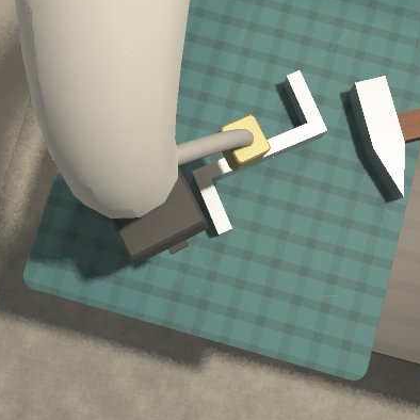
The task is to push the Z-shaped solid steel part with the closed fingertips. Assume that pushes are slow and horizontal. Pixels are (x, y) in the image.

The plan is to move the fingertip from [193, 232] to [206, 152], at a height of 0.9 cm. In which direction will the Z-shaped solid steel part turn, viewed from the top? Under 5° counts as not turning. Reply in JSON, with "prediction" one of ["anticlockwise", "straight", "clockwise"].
{"prediction": "clockwise"}

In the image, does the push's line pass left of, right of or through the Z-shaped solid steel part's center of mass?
Left of it

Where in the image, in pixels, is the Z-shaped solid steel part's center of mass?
[259, 153]

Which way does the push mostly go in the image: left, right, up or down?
up
